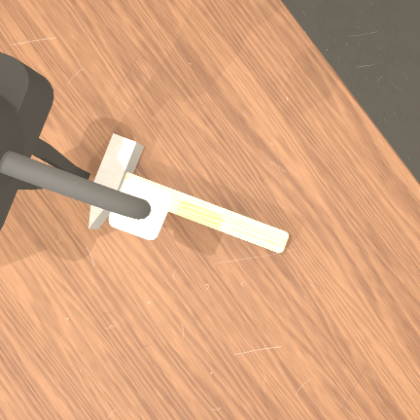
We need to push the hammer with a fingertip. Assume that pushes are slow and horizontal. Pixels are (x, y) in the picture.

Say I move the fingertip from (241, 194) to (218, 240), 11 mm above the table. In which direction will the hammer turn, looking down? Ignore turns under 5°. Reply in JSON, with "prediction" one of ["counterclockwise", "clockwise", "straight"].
{"prediction": "clockwise"}
